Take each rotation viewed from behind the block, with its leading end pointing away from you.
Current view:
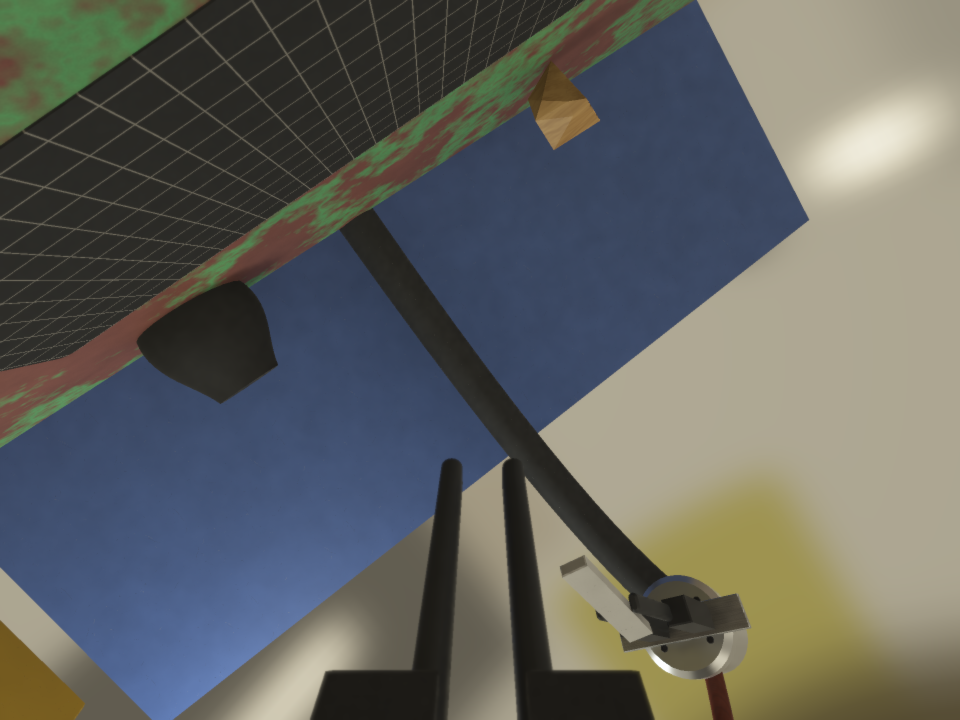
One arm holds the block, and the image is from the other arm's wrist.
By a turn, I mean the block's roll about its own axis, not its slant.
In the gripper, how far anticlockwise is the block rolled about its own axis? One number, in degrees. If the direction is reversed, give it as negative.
-9.7

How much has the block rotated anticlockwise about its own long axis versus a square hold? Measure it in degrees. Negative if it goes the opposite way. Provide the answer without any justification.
-9.7
